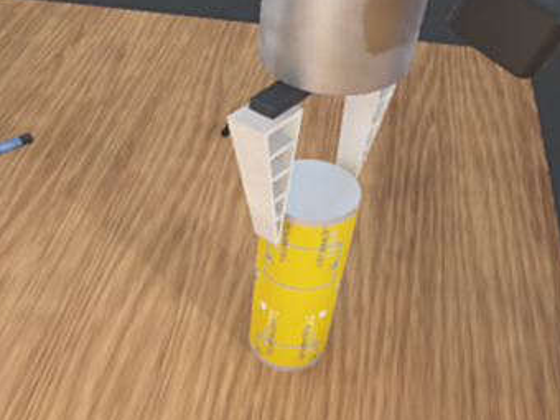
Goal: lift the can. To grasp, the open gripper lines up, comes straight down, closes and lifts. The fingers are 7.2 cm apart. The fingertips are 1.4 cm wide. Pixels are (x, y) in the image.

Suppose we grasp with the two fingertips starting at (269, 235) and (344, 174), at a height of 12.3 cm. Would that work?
Yes.
